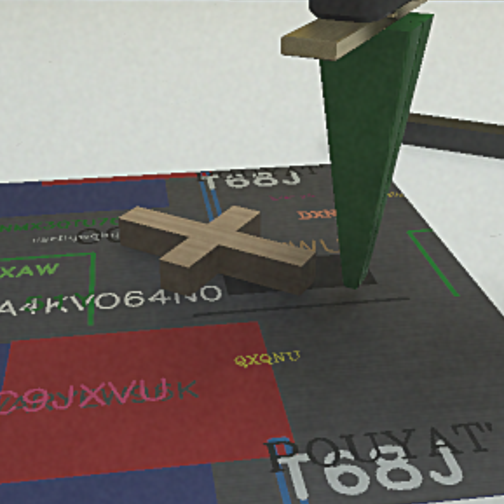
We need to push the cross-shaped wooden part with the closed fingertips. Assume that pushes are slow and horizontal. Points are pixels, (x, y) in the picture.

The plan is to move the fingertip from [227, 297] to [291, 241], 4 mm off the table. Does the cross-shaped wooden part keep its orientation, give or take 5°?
No.
